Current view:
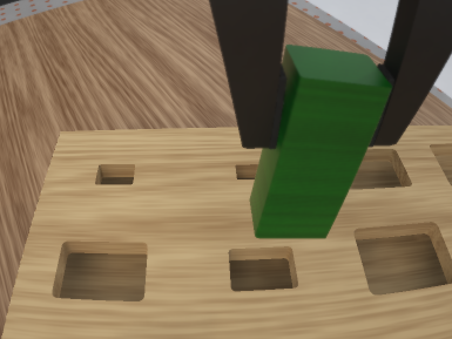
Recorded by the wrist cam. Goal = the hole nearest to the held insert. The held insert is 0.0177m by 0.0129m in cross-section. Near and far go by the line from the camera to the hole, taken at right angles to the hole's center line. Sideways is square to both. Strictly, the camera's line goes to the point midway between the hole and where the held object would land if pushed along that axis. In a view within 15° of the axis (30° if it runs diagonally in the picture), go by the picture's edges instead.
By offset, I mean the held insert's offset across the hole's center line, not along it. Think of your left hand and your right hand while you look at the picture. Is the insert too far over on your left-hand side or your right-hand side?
It's too far over on the right-hand side.

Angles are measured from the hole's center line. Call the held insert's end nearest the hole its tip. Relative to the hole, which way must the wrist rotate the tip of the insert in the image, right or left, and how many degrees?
Right, 4 degrees

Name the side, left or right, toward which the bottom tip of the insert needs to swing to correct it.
right

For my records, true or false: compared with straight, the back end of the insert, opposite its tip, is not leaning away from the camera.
False

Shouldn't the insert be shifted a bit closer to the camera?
Yes

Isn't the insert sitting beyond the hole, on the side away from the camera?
Yes

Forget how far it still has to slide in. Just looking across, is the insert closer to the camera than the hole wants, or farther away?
farther away
